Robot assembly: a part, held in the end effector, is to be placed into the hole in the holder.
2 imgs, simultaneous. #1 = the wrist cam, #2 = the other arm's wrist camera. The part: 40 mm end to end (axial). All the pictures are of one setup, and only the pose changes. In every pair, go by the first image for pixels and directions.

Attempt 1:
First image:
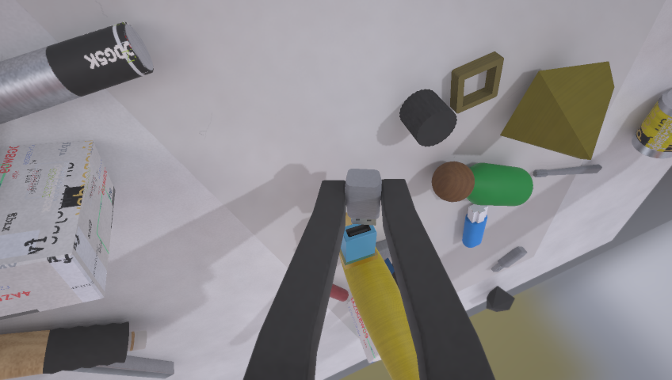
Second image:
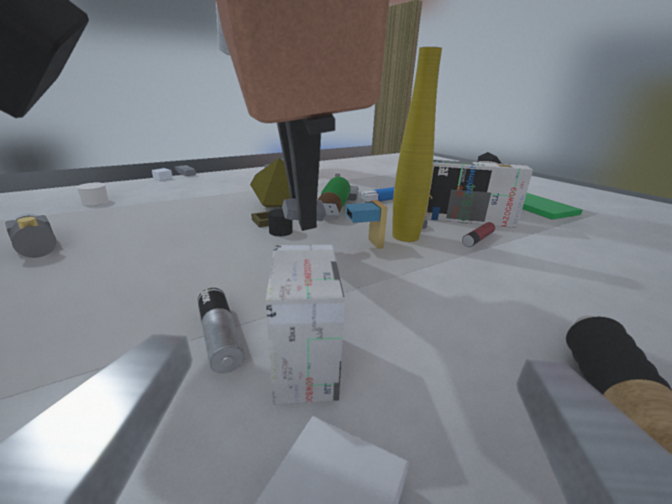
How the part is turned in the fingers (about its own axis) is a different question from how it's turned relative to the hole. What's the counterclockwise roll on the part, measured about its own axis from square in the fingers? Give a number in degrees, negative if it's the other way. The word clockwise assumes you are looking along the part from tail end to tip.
-5.0

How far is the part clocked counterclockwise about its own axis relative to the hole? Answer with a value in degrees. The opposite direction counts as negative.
-26.4

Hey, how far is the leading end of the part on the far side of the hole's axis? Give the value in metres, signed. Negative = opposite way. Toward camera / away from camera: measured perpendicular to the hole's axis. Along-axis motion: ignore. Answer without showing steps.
0.000

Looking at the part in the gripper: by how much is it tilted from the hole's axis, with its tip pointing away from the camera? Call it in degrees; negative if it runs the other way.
10.7

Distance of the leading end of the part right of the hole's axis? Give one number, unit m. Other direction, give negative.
0.003
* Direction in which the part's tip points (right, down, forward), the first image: [0.08, 0.49, 0.87]

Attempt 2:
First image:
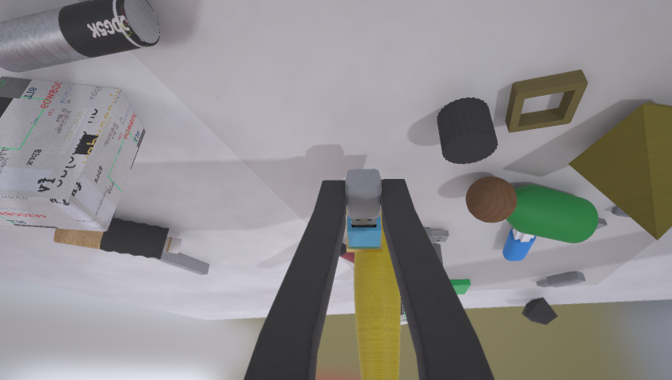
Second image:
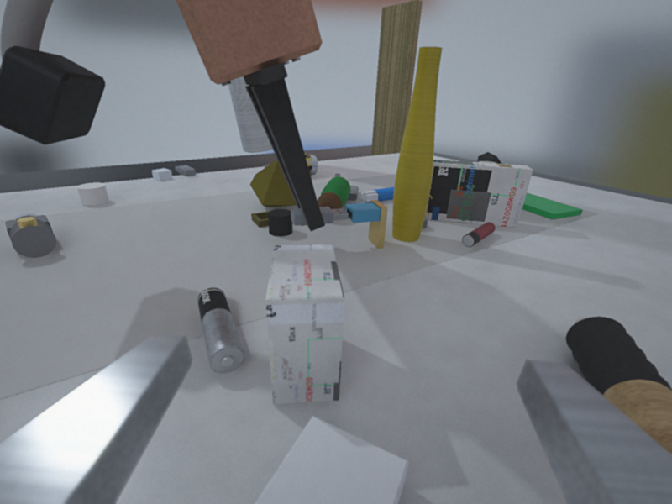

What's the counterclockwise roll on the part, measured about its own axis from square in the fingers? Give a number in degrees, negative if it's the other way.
0.0

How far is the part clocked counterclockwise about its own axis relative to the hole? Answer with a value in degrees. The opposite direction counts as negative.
0.0

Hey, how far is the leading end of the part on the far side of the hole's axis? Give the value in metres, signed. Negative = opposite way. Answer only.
0.000

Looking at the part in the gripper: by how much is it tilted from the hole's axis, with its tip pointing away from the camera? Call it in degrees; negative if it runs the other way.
0.0

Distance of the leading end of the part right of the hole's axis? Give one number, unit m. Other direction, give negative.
0.000
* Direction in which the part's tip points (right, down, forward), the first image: [0.08, 0.49, 0.87]
